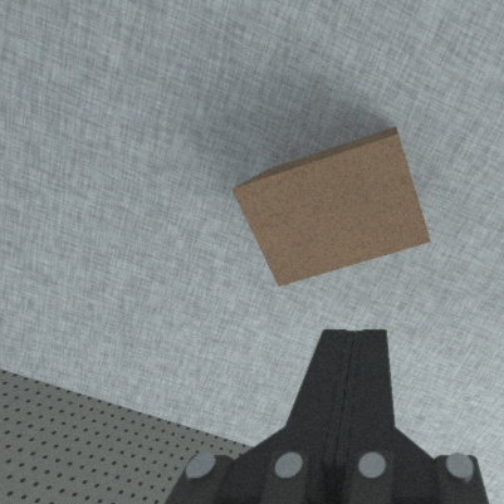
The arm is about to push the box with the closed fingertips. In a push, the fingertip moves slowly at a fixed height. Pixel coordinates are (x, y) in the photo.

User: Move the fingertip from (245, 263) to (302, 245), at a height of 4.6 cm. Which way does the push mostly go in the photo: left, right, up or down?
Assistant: right

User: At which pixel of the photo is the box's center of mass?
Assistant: (340, 201)

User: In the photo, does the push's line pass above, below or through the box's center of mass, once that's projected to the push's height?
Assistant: Below it

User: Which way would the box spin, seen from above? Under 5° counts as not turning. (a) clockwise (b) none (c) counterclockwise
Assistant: c
